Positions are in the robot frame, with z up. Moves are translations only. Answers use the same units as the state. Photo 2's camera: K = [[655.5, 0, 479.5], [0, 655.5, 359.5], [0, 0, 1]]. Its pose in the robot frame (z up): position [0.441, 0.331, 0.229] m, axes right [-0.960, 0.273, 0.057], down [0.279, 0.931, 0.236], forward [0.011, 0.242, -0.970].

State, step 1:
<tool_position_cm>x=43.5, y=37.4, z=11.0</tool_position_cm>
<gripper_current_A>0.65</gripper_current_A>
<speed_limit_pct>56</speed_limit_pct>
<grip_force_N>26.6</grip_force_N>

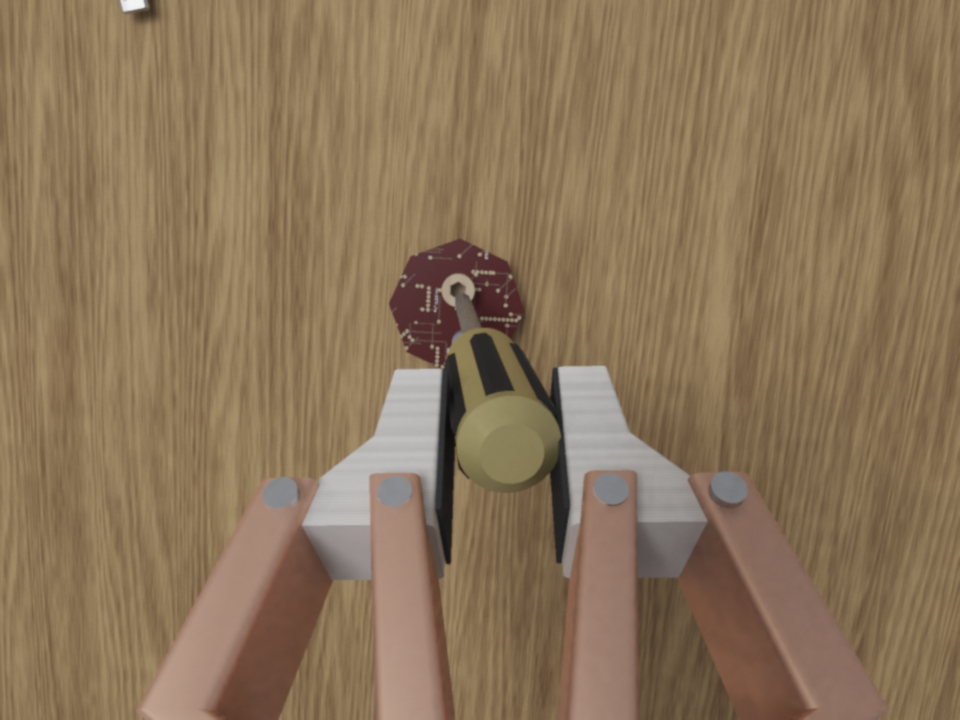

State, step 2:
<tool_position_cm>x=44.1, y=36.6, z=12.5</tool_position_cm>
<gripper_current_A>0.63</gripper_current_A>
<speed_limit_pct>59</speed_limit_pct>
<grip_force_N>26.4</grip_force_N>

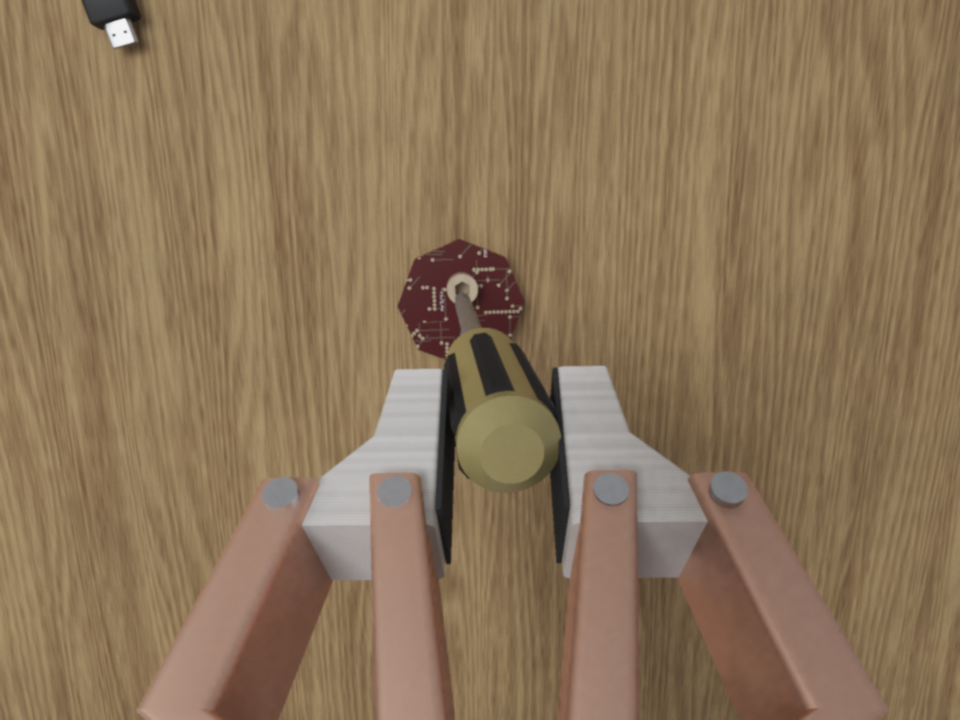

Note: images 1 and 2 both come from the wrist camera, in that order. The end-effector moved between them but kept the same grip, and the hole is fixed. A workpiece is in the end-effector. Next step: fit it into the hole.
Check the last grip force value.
26.4 N

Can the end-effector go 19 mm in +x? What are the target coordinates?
x=46.0, y=36.6, z=12.5

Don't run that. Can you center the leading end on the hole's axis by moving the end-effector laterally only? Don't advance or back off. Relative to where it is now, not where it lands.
x=-0.1, y=0.0, z=0.0
